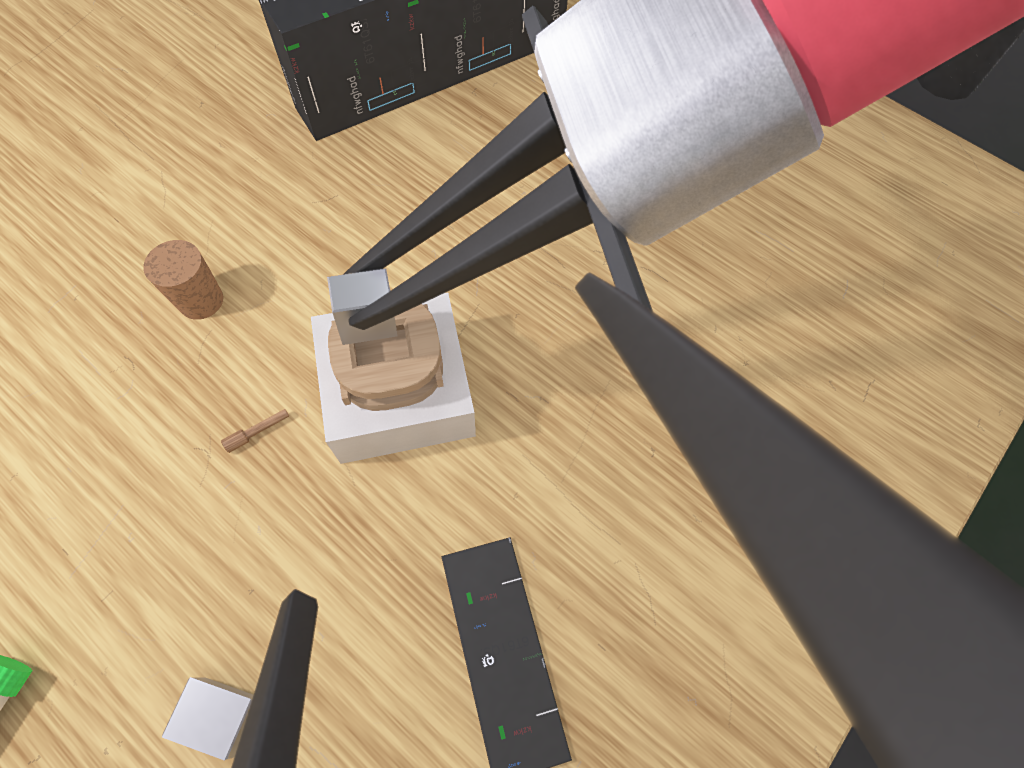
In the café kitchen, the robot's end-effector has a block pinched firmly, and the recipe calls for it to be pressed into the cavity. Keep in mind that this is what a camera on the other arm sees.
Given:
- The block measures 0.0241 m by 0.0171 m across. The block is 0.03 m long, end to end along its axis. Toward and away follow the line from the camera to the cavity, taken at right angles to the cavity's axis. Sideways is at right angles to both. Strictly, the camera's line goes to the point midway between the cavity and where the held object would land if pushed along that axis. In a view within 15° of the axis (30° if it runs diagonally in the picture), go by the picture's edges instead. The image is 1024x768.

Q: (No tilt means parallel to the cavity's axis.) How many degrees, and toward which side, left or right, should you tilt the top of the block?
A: 3 degrees, left
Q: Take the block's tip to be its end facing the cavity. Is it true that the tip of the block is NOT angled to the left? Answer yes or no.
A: no
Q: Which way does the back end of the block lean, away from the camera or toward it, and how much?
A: Toward the camera, 2 degrees.
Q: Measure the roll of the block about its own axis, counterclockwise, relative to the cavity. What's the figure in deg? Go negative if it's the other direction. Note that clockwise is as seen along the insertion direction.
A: 0
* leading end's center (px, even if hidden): (367, 324)
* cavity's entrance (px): (379, 343)
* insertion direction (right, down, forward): [-0.03, 0.41, 0.91]
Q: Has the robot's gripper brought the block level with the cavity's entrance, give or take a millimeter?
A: no
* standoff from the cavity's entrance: 17.7 mm
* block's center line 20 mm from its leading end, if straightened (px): (359, 301)
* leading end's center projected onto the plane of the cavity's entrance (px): (373, 343)
